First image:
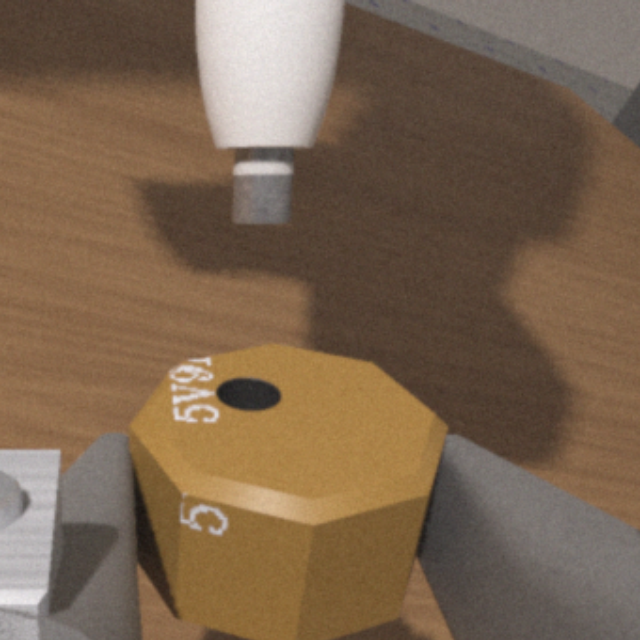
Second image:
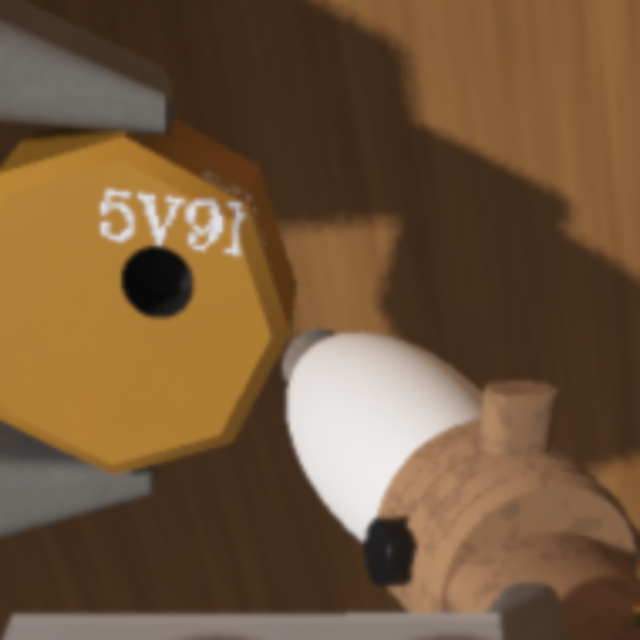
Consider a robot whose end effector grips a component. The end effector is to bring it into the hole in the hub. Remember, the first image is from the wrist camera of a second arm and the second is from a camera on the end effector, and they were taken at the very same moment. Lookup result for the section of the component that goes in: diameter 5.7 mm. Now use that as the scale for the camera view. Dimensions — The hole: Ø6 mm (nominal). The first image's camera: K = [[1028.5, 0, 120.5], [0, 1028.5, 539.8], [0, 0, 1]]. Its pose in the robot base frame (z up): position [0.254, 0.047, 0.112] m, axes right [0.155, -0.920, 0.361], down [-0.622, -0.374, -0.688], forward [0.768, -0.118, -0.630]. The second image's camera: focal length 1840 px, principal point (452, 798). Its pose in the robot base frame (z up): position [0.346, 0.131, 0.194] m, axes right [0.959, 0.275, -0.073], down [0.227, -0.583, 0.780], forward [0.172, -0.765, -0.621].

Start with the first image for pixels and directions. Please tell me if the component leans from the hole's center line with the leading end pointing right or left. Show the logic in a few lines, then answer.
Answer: Leading end at (261, 223)
10 mm back along its center line: (265, 113)
If it were straight, that would be at (272, 118)
The difference has a component of 7.4 px left
At about 10.72 px/mm, that's 7.4 / 10.72 = 0.7 mm
Its back end leans asin(0.7 / 10) = 4° that way, so its leading end points right
So: right
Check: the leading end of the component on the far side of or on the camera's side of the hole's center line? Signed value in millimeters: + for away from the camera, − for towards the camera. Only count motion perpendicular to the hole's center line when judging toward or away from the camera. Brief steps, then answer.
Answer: The first image: leading end at (261, 223), hole at (248, 393)
The second image: leading end at (315, 362), hole at (157, 282)
Let g be the gap along the axis, d the offset away from the first image's camera, and s the offset to the right in the first image
s ≈ -0.4 mm
In the first image it looks 16.7 mm out along the axis: 0.86 g + 0.51 d = 16.7
In the second image it looks 13.9 mm across the axis (right is positive): 0.99 d + 0.15 s = 13.9
Solving: g = 11.1 mm, d = 14.1 mm
So: 14.1
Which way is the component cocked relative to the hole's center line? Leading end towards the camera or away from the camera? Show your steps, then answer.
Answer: If it were straight, the component would be seen about 68° from end-on
It's seen about 89° from end-on
Its back end leans 89 - 68 = 21° away from the camera, so its leading end points towards the camera
So: towards
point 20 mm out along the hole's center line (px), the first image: (270, 183)
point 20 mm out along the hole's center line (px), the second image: (129, 357)
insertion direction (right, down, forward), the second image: [-0.03, -0.52, 0.85]
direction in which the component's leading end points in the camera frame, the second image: [-0.38, -0.51, 0.77]
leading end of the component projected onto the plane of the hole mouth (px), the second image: (320, 321)
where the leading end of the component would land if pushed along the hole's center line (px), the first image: (251, 324)
